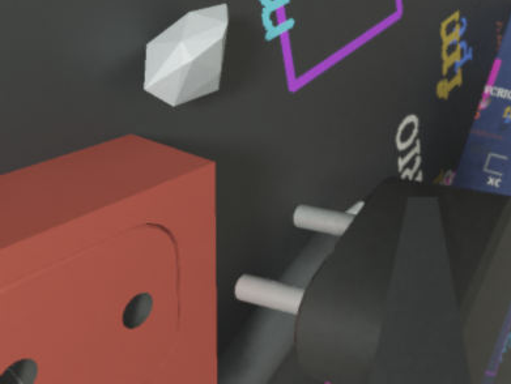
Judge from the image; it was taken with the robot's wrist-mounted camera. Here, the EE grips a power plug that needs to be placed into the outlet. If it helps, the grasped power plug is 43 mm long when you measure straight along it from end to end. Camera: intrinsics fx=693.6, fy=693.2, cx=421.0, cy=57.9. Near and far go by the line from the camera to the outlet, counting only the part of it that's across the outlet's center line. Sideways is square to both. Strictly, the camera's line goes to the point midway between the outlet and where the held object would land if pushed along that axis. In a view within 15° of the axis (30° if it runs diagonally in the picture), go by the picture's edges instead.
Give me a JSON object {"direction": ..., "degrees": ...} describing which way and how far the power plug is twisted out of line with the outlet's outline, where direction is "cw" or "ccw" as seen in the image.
{"direction": "ccw", "degrees": 17}

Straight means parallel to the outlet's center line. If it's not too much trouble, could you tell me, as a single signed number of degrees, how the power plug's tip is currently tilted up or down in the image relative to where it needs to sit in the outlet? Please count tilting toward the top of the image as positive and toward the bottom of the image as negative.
-7°

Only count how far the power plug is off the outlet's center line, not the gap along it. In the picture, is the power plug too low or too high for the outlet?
It's too high in the picture.

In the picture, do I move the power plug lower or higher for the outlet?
Move it lower in the picture.

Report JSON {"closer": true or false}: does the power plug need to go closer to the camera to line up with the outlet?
{"closer": true}

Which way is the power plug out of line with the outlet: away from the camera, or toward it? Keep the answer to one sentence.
It is out of line away from the camera.

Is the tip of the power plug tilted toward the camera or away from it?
toward

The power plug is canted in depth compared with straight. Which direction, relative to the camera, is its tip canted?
Toward the camera

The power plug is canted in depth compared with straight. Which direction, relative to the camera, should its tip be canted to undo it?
Away from the camera
